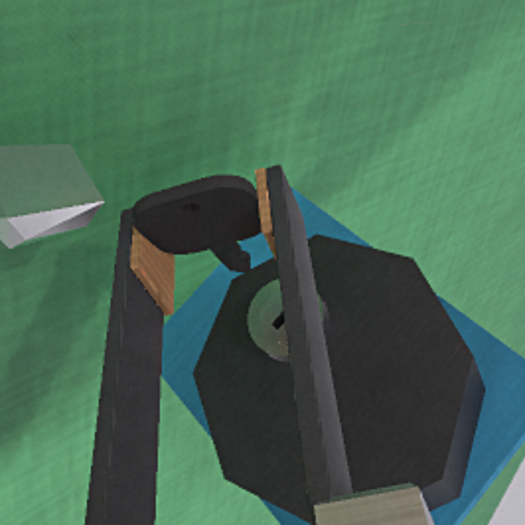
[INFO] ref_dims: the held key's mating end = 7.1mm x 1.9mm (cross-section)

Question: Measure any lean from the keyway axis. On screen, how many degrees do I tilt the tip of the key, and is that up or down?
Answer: 3.5°, down
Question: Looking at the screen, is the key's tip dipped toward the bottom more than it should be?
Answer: No
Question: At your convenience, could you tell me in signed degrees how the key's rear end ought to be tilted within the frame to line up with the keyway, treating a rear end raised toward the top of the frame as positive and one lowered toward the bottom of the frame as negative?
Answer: +3.5°
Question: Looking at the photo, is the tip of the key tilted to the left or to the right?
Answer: To the left.
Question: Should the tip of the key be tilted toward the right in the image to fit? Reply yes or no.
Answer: yes
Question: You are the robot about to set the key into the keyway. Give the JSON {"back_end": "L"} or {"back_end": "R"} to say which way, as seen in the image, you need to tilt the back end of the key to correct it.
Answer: {"back_end": "L"}
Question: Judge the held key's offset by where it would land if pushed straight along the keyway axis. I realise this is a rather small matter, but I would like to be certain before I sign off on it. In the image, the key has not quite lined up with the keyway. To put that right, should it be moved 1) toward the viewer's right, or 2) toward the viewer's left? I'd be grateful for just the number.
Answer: 1
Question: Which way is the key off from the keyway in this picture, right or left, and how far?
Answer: Left, 4.9 mm
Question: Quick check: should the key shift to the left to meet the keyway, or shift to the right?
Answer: It should shift to the right.
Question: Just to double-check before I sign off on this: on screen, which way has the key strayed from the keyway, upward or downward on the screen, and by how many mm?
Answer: Upward, 8.3 mm
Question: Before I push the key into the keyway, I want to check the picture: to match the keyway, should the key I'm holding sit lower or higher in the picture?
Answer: lower
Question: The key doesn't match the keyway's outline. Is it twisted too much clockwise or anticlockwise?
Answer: clockwise
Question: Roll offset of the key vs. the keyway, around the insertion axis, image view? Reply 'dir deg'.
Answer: cw 35.2
